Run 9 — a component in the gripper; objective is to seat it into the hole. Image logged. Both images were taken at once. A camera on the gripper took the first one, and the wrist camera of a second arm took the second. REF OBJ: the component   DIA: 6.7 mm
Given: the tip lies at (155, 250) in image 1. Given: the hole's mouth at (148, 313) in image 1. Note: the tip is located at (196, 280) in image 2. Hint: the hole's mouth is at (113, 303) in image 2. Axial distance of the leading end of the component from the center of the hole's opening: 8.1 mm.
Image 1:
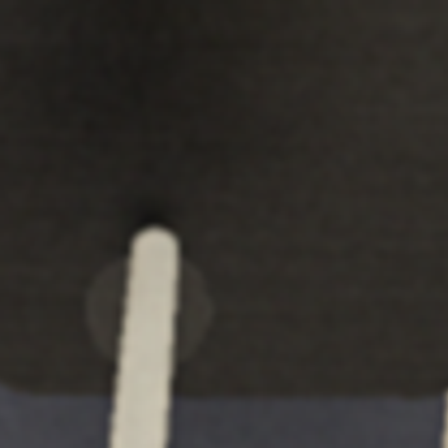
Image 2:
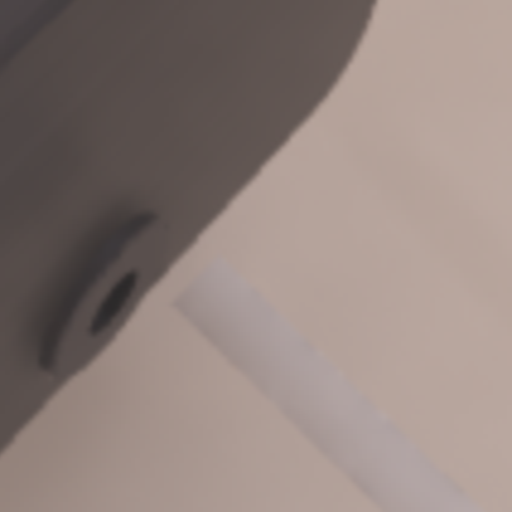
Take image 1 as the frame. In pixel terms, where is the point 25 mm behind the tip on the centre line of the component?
(147, 335)
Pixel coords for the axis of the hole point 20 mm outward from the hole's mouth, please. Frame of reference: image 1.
(152, 353)
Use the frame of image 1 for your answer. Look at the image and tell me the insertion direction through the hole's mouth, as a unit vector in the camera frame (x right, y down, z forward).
[0.04, -0.40, 0.92]
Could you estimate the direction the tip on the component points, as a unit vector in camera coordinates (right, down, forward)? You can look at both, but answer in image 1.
[0.10, -0.59, 0.80]
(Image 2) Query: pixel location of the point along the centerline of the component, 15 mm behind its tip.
(308, 390)
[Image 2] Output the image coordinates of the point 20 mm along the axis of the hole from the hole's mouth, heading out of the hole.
(271, 414)
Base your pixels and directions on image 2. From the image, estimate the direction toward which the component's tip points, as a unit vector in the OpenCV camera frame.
[-0.69, -0.70, 0.17]
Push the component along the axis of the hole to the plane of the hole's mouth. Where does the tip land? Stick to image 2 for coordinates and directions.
(129, 234)
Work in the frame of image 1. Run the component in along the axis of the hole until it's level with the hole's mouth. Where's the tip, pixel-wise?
(153, 236)
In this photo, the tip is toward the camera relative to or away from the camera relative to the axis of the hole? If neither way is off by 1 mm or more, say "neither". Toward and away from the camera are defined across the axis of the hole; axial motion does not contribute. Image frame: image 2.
Toward
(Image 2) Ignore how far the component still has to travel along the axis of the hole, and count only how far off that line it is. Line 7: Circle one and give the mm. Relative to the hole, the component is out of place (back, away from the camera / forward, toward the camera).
Forward, toward the camera, 10.6 mm
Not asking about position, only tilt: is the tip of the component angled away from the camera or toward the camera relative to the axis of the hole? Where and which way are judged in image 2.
Toward
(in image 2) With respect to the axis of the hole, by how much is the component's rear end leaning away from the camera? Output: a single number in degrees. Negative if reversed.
10
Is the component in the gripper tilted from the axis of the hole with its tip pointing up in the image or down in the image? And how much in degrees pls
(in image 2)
10° up
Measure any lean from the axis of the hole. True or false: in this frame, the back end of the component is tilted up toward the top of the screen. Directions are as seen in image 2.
False
